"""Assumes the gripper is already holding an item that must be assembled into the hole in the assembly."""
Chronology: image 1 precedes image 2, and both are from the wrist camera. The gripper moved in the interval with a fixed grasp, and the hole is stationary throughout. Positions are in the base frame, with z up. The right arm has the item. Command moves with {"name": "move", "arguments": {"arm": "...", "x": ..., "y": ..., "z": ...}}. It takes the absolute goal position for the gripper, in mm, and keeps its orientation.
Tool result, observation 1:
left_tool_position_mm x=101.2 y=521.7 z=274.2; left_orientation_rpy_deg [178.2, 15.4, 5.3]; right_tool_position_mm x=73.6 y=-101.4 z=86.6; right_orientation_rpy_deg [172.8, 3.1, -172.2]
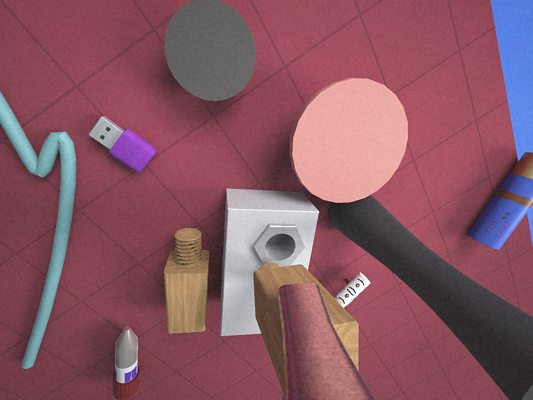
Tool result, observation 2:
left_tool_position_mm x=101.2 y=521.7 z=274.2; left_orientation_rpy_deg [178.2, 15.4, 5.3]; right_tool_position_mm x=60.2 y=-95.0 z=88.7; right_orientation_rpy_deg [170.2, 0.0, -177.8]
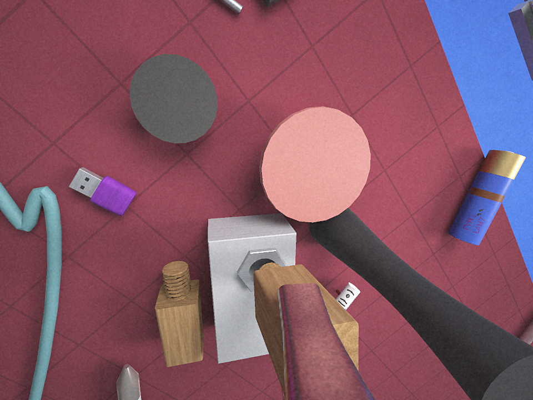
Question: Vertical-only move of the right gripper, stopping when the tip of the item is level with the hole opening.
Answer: {"name": "move", "arguments": {"arm": "right", "x": 60.2, "y": -95.0, "z": 83.6}}

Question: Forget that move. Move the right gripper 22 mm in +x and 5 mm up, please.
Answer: {"name": "move", "arguments": {"arm": "right", "x": 82.2, "y": -95.0, "z": 93.7}}
